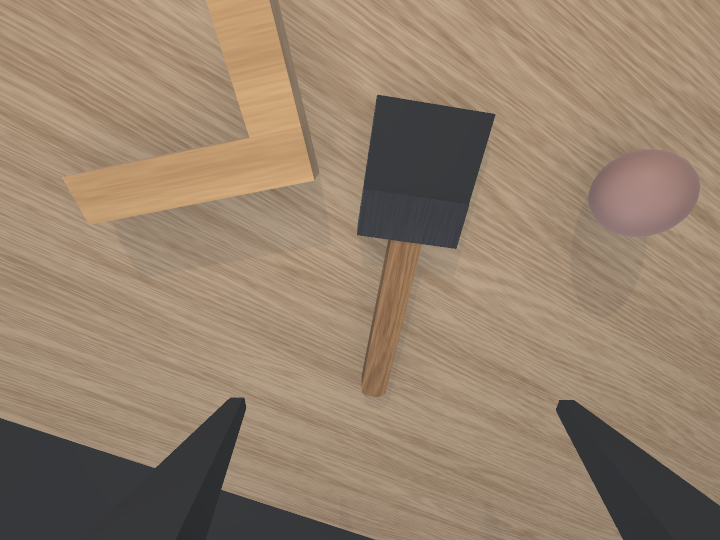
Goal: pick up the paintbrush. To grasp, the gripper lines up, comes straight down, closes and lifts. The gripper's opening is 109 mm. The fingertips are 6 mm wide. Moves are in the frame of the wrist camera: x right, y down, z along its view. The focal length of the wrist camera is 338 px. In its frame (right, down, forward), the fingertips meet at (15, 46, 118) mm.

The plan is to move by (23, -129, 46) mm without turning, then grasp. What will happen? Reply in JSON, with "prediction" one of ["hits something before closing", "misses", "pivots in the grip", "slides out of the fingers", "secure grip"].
{"prediction": "slides out of the fingers"}
